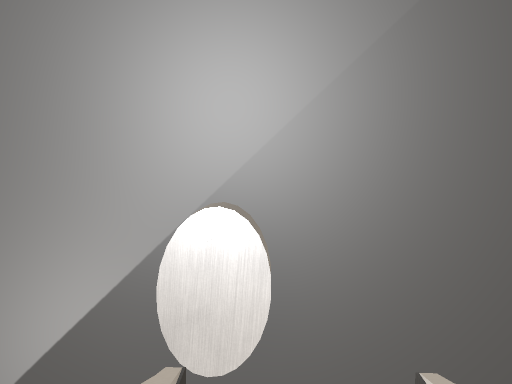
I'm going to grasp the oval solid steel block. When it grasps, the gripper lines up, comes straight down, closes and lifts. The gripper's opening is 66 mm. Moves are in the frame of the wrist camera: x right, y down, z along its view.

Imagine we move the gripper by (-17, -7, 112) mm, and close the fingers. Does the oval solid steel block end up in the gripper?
No.
